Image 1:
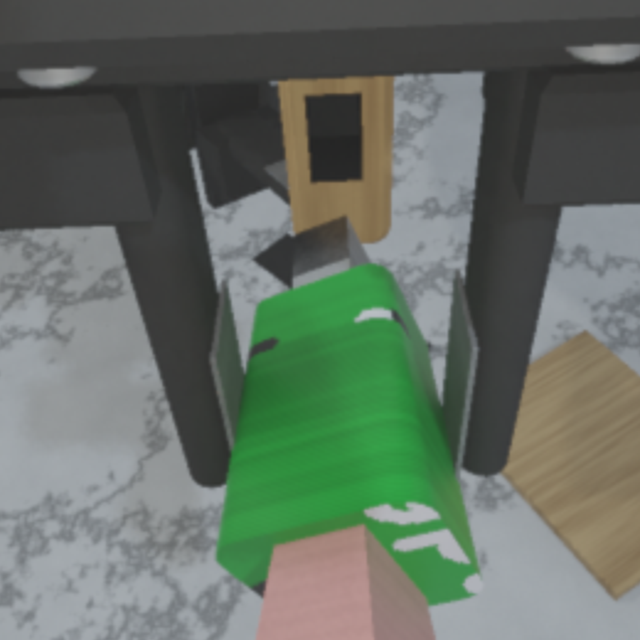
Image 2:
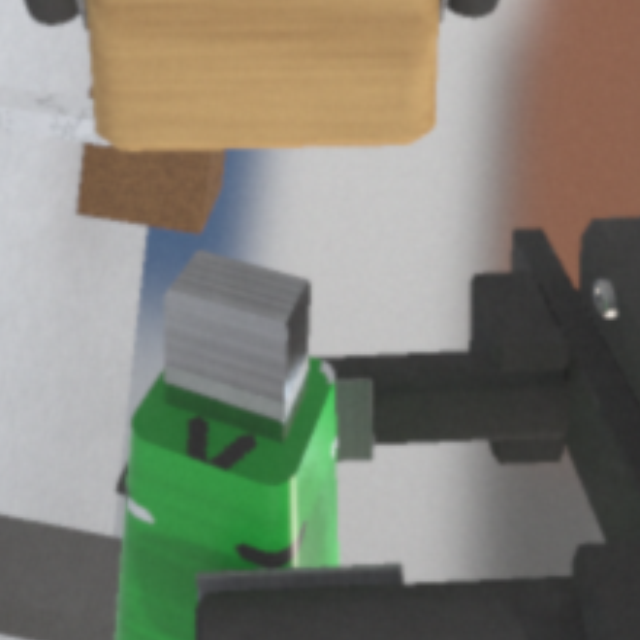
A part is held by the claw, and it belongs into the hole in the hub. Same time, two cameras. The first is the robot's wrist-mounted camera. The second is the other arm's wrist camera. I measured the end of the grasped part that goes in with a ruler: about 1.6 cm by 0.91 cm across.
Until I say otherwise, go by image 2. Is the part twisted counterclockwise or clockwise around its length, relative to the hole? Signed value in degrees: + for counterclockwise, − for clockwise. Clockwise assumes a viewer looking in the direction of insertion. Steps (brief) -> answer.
Across its tip, its midline runs from (183, 268) to (297, 300)
Matched to the hole, that would run from (177, 282) to (300, 285)
So it's rolled about 21° counterclockwise
Answer: 21
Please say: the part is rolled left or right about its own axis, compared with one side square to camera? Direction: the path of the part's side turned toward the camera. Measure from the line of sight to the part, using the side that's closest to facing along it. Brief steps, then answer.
Across its tip, its midline runs from (183, 268) to (297, 300)
Square to the camera, that would run from (177, 283) to (300, 285)
So it's rolled about 22° left
Answer: left
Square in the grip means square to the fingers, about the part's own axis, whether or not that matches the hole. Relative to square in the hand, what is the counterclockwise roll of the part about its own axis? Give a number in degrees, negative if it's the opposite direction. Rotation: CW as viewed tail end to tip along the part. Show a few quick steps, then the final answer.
Across its tip, its midline runs from (183, 268) to (297, 300)
Square in the fingers, that would run from (177, 282) to (300, 285)
So it's rolled about 21° counterclockwise
Answer: 21
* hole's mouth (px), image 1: (335, 140)
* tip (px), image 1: (340, 258)
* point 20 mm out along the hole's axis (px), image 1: (337, 204)
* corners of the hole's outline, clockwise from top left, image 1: (304, 95), (362, 92), (363, 180), (310, 183)
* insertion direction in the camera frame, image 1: [-0.03, -0.75, 0.67]
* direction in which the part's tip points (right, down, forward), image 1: [-0.04, -0.78, 0.63]
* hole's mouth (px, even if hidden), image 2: (307, 116)
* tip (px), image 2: (239, 284)
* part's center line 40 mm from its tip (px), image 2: (232, 541)
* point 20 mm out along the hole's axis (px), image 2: (308, 265)
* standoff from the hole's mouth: 22.5 mm
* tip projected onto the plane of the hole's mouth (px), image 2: (234, 118)
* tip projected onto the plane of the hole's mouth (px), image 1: (337, 183)
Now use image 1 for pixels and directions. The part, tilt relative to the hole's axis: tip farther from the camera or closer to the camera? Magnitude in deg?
closer, 3 deg
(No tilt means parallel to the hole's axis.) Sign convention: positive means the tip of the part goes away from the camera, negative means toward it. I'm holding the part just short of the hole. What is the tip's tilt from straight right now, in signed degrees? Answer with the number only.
-3
